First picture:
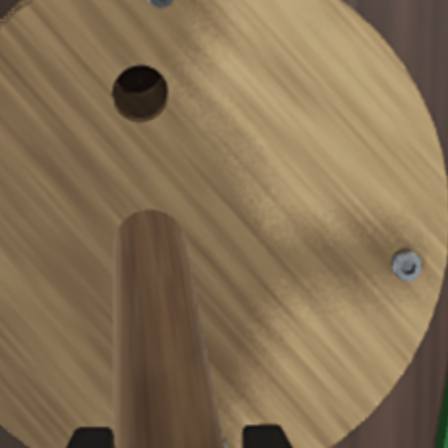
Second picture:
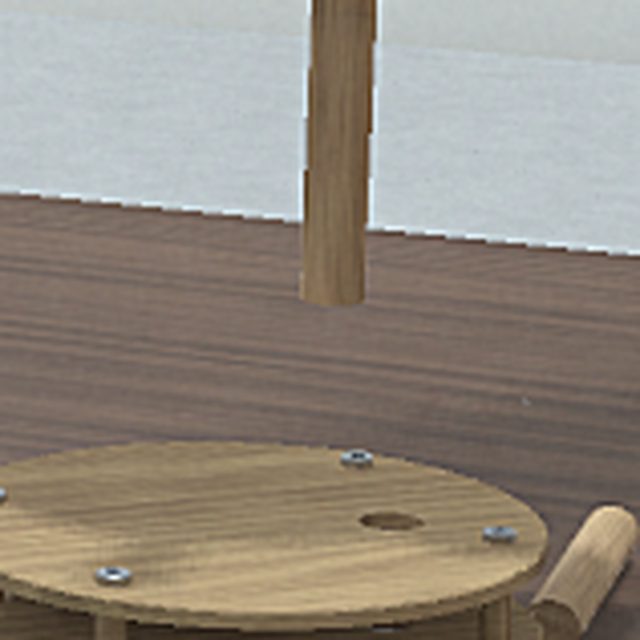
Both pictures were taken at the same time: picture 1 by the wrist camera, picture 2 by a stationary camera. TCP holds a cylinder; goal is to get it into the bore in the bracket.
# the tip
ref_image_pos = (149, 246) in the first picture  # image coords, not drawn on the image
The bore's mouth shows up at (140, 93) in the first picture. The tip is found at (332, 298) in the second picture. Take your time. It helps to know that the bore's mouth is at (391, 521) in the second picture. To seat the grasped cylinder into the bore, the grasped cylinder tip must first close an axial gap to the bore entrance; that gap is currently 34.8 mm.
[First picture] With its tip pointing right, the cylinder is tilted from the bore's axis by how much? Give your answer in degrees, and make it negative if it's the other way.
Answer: 0
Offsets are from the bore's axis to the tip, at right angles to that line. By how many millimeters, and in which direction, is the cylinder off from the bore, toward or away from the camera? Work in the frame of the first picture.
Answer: 11.1 mm away from the camera
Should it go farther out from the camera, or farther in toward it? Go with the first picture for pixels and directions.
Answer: Farther in toward the camera, 11.1 mm.
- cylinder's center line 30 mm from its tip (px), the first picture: (162, 384)
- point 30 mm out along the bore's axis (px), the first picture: (146, 152)
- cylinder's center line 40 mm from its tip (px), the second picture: (342, 41)
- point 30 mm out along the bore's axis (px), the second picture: (400, 335)
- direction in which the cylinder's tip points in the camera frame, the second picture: [-0.03, 0.95, 0.32]
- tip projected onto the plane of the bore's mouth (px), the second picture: (322, 514)
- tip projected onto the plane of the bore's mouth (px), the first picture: (141, 156)
